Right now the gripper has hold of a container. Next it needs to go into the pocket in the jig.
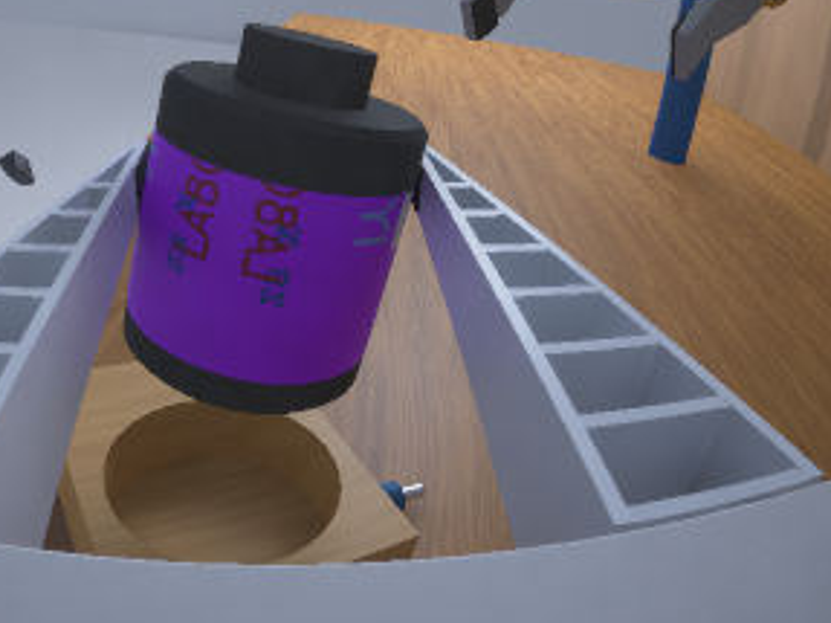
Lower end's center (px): [240, 346]
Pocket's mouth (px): [222, 473]
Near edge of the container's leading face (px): [236, 411]
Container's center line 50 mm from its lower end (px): [285, 155]
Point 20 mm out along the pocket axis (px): [227, 418]
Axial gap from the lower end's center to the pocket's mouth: 33.4 mm
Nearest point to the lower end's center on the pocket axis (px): [230, 375]
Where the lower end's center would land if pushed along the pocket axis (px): [231, 443]
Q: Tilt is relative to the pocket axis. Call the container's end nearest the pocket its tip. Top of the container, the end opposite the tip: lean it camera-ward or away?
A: Camera-ward
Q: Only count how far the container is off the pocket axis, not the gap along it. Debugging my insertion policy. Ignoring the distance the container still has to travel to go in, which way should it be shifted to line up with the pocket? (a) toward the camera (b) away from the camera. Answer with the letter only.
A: a
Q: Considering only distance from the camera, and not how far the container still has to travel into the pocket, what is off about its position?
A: It is too far from the camera
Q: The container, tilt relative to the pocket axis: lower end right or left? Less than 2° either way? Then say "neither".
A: Left
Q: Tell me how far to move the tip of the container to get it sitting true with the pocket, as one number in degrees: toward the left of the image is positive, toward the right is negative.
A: -7°
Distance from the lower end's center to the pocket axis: 12.3 mm
